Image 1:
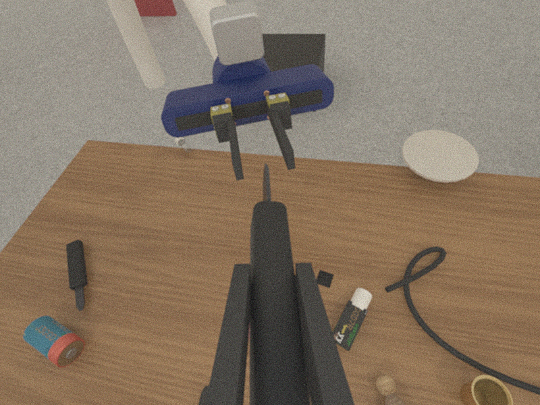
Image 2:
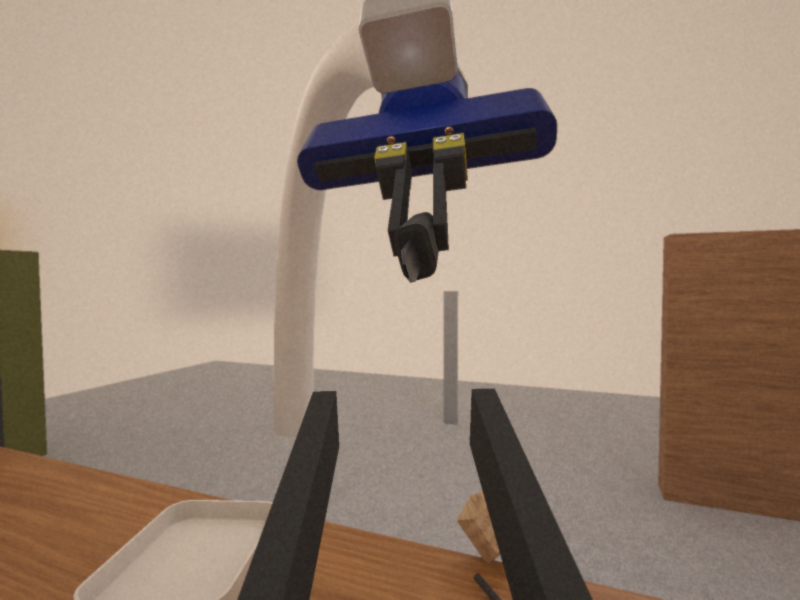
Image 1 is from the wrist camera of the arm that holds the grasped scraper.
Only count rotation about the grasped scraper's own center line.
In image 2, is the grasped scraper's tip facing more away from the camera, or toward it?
Toward

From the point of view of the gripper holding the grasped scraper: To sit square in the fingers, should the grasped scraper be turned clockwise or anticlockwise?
Anticlockwise

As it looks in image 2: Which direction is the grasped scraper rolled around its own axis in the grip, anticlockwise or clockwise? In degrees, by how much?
8° anticlockwise

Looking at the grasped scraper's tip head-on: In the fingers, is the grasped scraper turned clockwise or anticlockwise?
Anticlockwise

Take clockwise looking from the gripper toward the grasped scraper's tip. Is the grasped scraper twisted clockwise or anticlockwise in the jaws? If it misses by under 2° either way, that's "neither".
Clockwise
